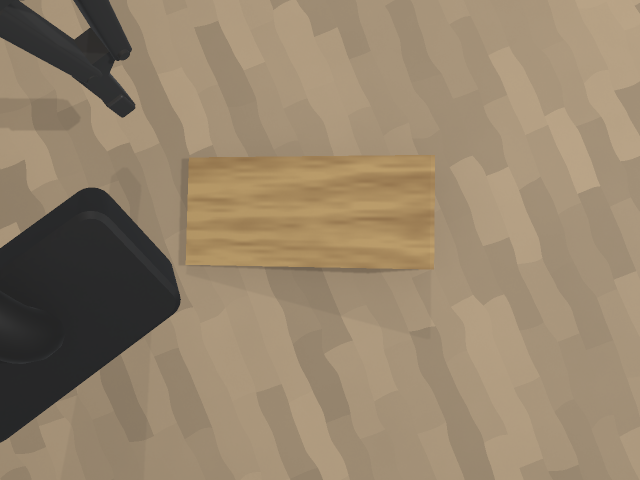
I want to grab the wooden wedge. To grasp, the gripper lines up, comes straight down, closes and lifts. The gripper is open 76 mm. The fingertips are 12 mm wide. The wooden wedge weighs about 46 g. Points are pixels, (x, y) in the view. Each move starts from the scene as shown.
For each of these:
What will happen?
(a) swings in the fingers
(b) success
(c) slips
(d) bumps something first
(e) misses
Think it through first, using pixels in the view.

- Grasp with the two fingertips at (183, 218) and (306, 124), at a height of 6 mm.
Way in: clear.
The fingers overlap it by 4 mm from their tips.
They meet a corner or a slope.
That's too steep for friction to hold.
Answer: c

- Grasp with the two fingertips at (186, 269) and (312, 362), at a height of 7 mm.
Way in: clear.
Between the pads: nothing. They close 3 mm short of it.
Answer: e

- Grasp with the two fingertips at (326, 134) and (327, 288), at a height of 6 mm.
Way in: clear.
The fingers overlap it by 8 mm from their tips.
Width at the pads: 52 mm
Once gripped, the pads press on it head-on.
Weight: about 46 g
Center of mass: (337, 212), 5 mm horizontally from the middle of where it's gripped
The pads can hold that.
Answer: b
